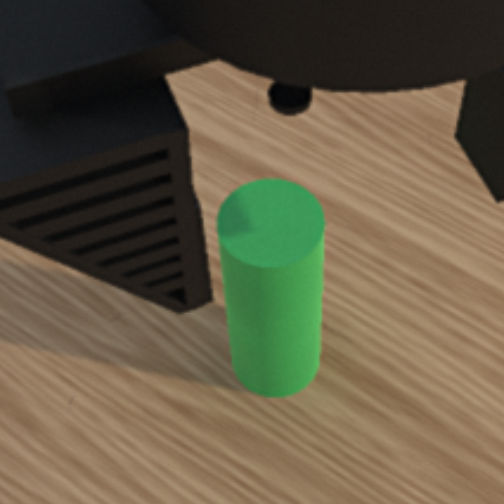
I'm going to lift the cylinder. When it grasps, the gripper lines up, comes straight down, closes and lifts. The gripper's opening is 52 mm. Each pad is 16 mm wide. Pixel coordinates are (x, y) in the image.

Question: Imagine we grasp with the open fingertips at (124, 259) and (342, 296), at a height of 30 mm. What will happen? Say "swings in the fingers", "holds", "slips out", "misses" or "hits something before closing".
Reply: holds
